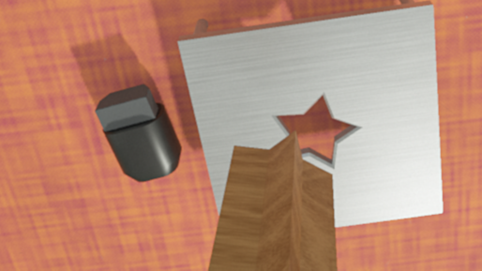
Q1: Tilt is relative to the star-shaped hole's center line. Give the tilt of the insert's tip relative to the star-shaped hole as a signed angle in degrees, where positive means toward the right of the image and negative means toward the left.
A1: +4.6°

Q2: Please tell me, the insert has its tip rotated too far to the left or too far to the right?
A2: Too far to the right.

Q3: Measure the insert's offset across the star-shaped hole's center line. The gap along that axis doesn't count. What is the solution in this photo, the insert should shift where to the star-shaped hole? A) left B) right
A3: B

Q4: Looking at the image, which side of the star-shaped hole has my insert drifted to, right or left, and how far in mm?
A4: Left, 13.6 mm

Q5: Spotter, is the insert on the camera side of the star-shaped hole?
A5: Yes

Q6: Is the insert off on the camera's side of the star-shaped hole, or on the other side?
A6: the camera's side

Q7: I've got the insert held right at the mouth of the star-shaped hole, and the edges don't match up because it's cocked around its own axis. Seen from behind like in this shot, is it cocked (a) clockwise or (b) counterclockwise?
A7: a
